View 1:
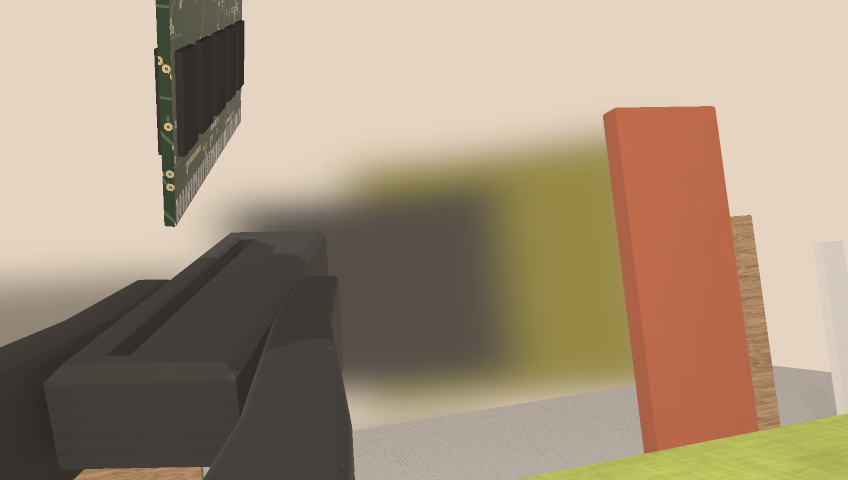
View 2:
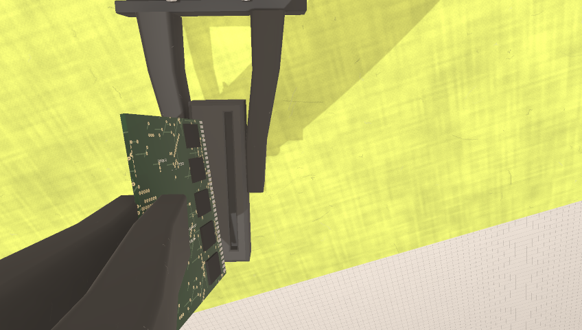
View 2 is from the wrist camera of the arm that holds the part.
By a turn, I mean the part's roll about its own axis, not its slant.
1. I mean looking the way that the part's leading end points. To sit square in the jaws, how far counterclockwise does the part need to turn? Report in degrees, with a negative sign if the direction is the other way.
-8

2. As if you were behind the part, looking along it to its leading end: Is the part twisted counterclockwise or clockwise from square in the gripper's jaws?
counterclockwise

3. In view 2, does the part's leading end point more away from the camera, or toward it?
away

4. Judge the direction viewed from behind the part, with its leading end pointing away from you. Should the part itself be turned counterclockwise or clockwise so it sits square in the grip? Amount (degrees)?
clockwise, 8 deg

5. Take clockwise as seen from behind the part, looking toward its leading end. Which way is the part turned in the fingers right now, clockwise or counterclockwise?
counterclockwise
